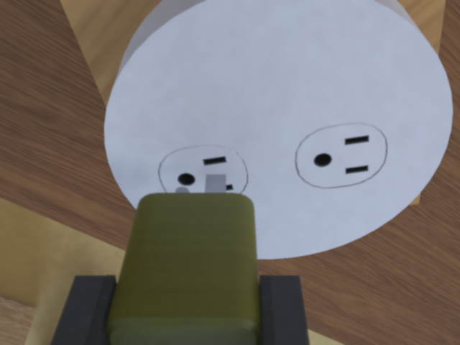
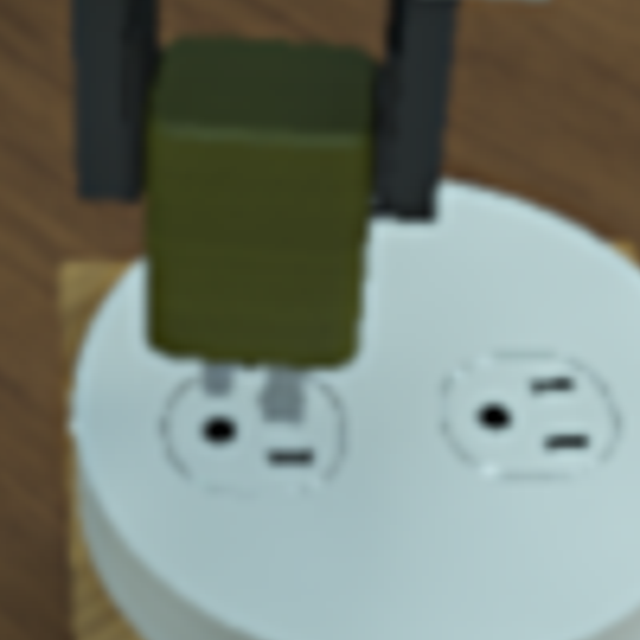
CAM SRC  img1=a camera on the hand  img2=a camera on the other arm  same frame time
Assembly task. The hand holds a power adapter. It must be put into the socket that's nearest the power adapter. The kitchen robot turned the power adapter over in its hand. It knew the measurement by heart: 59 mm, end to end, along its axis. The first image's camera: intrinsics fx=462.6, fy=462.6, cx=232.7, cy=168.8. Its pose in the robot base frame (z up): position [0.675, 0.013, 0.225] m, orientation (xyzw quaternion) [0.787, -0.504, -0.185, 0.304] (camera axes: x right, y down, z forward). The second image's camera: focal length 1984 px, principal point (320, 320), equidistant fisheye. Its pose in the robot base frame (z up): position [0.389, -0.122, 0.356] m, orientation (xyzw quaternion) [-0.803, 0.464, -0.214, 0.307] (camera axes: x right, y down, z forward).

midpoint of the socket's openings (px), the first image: (203, 177)
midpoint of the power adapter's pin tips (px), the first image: (200, 191)
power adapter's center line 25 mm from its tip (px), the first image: (195, 247)
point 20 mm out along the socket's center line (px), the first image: (201, 221)
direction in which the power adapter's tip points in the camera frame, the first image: [0.00, -0.58, 0.81]
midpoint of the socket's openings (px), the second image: (255, 428)
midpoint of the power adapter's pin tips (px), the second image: (253, 392)
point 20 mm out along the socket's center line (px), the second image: (259, 345)
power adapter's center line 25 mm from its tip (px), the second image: (258, 271)
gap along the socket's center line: 7.8 mm
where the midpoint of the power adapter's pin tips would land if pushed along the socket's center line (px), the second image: (251, 424)
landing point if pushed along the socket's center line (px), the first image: (201, 175)
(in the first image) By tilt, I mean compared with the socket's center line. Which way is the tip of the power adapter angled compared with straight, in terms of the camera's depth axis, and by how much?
Away from the camera, 6.0°
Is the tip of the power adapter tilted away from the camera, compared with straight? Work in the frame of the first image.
Yes
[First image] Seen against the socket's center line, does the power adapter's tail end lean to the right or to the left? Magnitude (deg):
1.4° left
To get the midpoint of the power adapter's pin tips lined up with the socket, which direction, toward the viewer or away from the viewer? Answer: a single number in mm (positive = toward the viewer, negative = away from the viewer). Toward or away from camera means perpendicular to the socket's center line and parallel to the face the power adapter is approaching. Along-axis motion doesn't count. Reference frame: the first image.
-0.9
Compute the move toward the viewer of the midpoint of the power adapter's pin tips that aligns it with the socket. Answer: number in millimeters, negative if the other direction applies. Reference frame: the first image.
-0.9
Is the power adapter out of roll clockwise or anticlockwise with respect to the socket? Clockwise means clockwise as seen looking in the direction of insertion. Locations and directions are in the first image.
clockwise
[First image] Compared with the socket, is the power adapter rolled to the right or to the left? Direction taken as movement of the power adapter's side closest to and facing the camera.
right
